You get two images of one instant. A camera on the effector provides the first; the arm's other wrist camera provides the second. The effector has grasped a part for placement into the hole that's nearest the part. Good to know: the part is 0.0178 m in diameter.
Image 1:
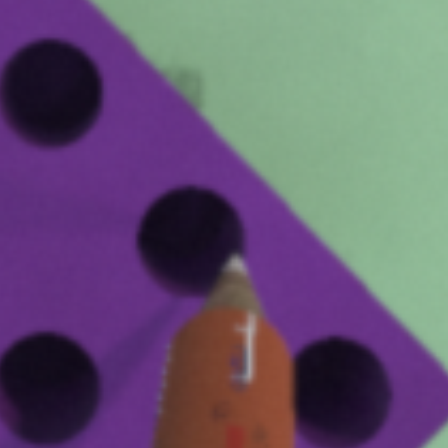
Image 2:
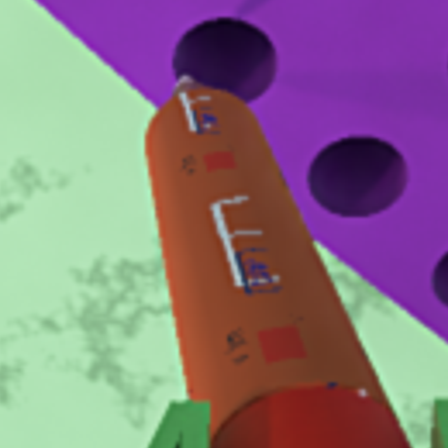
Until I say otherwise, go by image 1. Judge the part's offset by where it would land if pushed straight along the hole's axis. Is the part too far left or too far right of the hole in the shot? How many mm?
Right, 6.8 mm
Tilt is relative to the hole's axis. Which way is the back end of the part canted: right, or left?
It's canted left.
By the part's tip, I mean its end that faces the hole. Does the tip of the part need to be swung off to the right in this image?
No.
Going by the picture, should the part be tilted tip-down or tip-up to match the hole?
tip-down
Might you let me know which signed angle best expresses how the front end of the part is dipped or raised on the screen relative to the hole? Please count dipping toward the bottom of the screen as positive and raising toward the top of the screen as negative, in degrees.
-14°
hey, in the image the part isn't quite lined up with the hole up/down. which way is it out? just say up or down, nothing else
down
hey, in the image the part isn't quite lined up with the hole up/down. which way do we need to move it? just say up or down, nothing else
up
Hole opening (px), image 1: (191, 241)
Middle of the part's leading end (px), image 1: (236, 261)
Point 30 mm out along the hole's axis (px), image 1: (204, 272)
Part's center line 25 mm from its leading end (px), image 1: (231, 329)
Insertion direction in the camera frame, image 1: [0.02, 0.10, 1.00]
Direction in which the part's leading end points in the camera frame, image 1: [0.14, -0.14, 0.98]
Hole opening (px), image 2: (225, 63)
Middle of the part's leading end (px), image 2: (184, 80)
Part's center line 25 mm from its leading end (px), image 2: (197, 121)
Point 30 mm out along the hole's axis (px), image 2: (220, 148)
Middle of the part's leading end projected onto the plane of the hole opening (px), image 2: (187, 55)
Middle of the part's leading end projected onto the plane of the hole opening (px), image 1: (230, 251)
